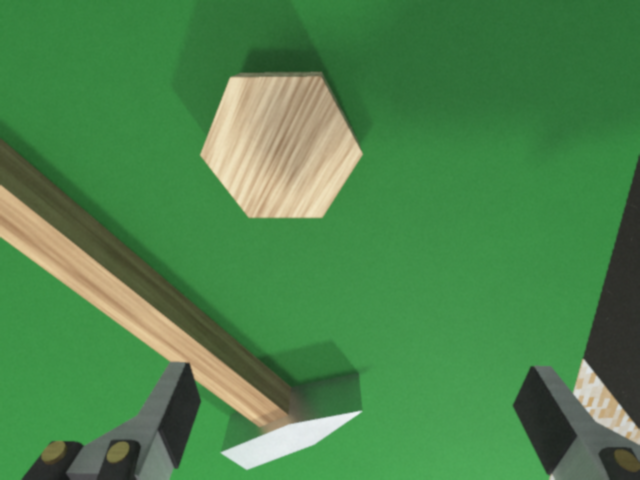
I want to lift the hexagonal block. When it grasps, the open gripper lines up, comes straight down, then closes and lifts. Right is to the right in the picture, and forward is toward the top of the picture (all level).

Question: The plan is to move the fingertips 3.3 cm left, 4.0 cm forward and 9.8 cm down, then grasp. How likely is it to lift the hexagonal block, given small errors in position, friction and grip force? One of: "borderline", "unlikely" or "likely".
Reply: likely

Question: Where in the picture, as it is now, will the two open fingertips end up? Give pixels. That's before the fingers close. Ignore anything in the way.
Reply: (180, 159) and (383, 160)

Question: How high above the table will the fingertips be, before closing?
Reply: 0.8 cm

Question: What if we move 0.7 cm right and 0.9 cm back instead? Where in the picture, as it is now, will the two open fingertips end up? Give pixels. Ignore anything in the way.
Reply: (221, 399) and (533, 403)

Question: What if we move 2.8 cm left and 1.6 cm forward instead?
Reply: (90, 345) and (438, 349)

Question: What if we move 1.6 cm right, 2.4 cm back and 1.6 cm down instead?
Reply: (262, 385) and (524, 389)

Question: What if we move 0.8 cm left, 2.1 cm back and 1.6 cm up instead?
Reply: (165, 470) and (499, 476)

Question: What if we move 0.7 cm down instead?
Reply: (202, 365) and (510, 368)
